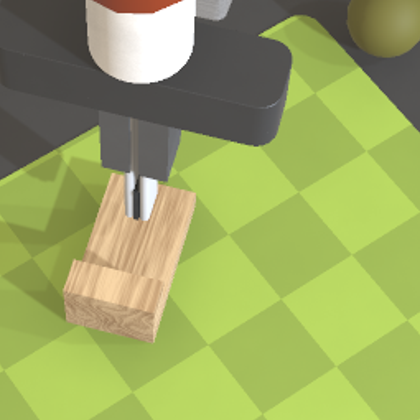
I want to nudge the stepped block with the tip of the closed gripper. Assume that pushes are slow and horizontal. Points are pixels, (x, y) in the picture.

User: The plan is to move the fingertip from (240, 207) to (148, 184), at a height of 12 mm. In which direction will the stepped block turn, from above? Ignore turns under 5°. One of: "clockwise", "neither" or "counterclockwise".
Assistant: counterclockwise
